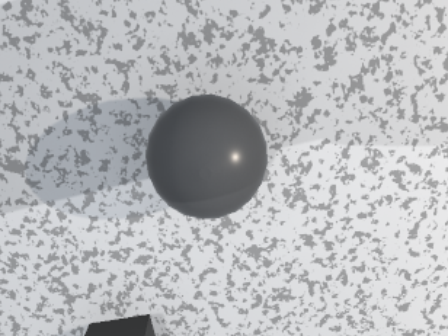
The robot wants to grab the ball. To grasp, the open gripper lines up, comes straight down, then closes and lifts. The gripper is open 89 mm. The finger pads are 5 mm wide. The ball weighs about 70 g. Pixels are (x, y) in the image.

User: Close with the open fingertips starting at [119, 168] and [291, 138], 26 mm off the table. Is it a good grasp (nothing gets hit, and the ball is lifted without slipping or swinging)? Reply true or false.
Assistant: true
